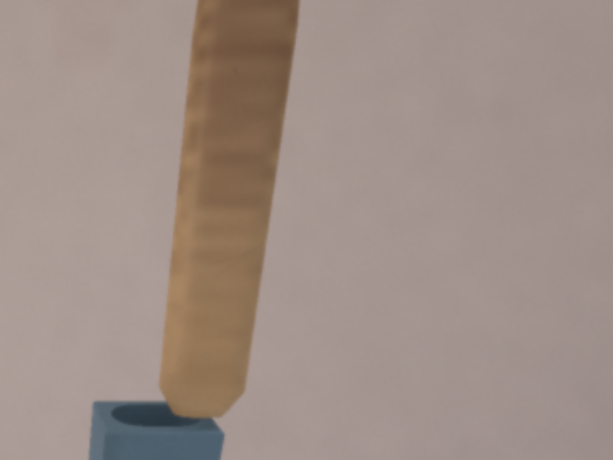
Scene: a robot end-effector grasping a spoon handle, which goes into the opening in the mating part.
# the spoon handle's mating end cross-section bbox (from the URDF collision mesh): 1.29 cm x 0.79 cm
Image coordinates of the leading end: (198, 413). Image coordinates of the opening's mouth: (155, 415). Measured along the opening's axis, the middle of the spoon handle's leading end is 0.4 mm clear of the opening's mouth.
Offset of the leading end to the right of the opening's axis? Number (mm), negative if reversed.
6.4

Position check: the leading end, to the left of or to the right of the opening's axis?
right

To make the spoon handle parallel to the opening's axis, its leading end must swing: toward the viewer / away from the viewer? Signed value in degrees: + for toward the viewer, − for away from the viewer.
-6

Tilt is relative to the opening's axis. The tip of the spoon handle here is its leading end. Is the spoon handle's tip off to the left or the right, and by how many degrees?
The right, 2°

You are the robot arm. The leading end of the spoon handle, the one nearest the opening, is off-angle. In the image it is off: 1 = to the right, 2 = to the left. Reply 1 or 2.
1

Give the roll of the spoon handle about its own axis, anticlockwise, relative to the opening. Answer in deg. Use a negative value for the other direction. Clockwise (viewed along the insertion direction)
-7
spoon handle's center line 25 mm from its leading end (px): (218, 245)
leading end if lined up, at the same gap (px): (155, 412)
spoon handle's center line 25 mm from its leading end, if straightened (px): (224, 246)
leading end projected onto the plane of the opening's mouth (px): (197, 415)
